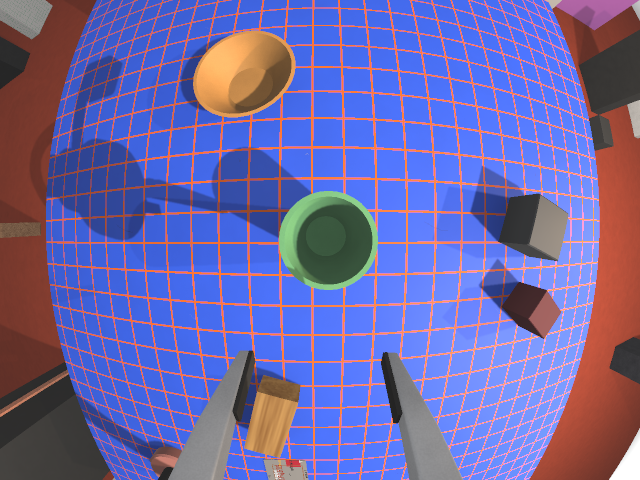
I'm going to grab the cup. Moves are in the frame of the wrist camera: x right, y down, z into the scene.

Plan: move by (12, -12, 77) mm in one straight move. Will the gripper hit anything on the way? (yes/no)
no

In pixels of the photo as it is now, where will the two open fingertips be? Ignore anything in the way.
(293, 299) and (376, 300)

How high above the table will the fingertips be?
58 mm
